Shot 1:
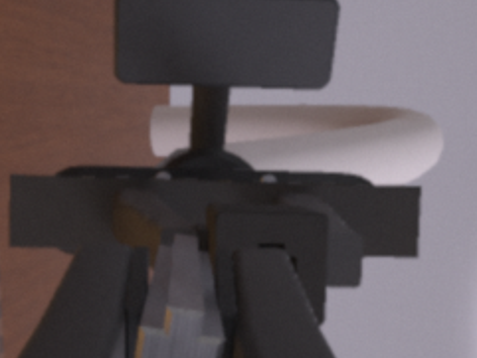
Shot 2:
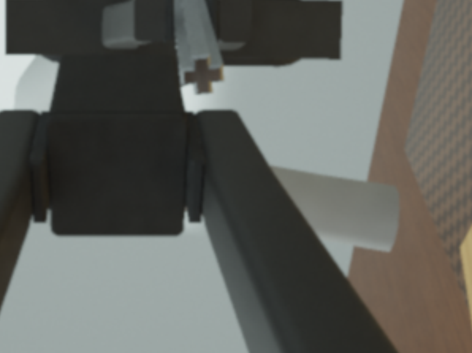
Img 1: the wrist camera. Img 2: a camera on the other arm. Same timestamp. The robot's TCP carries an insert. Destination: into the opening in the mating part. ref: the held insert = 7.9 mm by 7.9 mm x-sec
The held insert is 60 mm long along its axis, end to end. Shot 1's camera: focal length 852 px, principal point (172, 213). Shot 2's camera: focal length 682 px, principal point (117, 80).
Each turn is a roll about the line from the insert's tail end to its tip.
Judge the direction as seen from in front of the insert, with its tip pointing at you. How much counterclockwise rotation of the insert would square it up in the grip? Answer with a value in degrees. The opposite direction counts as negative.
-7
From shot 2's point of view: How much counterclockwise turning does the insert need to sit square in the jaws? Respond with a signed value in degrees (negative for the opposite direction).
-7
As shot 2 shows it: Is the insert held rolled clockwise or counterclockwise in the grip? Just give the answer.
Counterclockwise
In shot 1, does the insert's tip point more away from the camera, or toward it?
Away
